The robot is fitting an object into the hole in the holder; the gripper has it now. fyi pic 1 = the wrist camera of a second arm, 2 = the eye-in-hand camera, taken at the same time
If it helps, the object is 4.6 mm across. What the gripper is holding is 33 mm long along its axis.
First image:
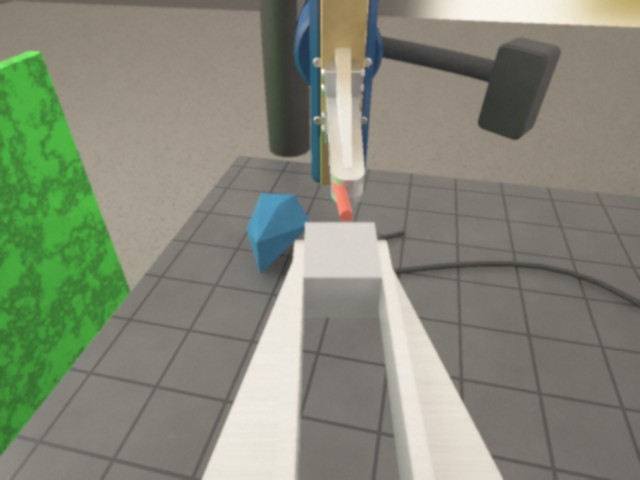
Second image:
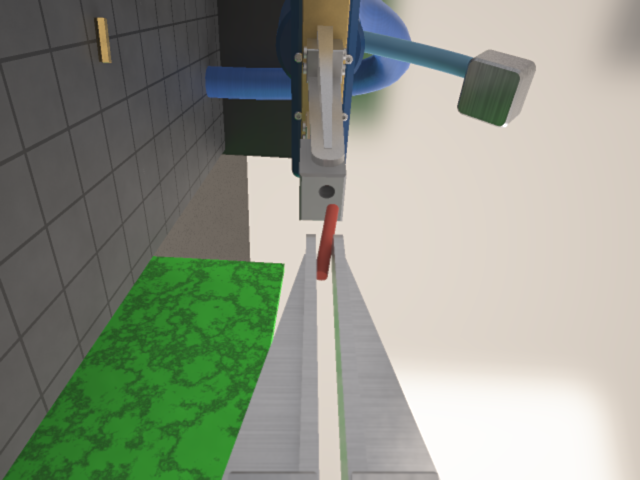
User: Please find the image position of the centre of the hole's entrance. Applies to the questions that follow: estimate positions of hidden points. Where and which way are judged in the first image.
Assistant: [350, 236]
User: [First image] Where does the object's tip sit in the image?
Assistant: [346, 216]
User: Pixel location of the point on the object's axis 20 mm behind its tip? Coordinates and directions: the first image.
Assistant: [340, 191]
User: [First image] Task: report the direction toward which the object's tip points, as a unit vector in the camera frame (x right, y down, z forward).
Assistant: [0.07, 0.53, -0.84]
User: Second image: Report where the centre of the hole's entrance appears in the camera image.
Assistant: [326, 191]
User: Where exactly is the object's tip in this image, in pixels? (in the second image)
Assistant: [332, 208]
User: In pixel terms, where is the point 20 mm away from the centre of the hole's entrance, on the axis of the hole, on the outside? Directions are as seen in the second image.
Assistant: [328, 225]
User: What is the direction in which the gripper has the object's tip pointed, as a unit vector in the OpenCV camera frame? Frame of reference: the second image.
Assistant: [0.14, -0.71, 0.69]
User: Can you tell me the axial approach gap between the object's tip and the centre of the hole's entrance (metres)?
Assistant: 0.0091 m
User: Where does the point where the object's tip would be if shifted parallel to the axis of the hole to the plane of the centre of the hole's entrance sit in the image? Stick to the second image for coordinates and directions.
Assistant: [331, 194]
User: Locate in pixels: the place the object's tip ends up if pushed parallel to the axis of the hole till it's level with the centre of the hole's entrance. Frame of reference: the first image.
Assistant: [347, 232]
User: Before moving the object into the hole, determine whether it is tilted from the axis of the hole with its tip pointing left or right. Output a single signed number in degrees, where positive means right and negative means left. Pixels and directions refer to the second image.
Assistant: 9
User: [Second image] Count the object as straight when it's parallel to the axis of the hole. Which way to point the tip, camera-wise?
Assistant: Away from the camera.
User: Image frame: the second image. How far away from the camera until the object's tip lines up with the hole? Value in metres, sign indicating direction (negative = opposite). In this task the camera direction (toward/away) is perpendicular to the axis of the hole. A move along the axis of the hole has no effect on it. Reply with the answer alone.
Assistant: -0.0012
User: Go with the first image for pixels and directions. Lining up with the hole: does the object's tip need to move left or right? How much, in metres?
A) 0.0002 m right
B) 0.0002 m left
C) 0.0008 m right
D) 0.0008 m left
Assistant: C
